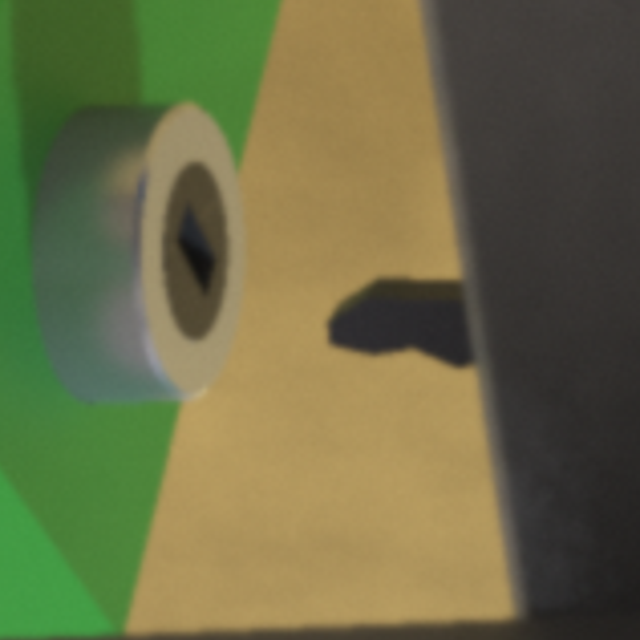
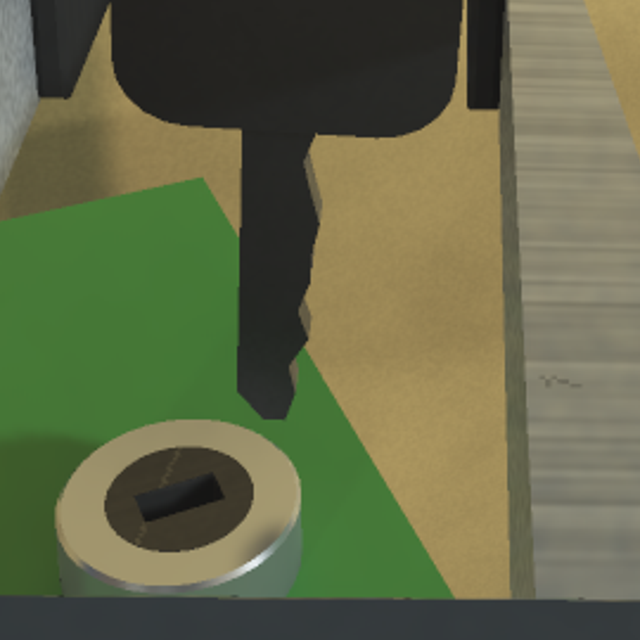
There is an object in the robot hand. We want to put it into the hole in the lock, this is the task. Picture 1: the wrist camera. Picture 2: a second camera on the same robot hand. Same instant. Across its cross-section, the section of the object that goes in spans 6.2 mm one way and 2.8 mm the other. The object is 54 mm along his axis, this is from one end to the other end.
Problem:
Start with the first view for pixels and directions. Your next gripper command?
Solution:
Tilt the object's tail end 4° toward the top of the picture, pivoting on its tip. Roll it 25° anticlockwise, as seen from its tail end. Shift the object 5.3 mm toward the top of the picture and 6.3 mm toward the viewer. Then slide it straight in.
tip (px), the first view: [334, 323]
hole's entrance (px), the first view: [196, 250]
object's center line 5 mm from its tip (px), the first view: [405, 326]
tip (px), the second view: [275, 407]
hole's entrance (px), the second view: [179, 497]
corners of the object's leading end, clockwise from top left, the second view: [266, 395], [288, 396], [285, 420], [262, 419]
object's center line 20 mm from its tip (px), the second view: [282, 216]
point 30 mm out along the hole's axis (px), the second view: [166, 196]
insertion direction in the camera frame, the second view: [-0.07, 0.90, 0.44]
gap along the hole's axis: 7.3 mm
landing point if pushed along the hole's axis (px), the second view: [276, 475]
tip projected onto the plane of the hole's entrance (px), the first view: [228, 327]

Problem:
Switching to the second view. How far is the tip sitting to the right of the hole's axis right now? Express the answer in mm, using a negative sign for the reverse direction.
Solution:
8.0

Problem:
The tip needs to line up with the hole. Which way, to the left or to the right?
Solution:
left
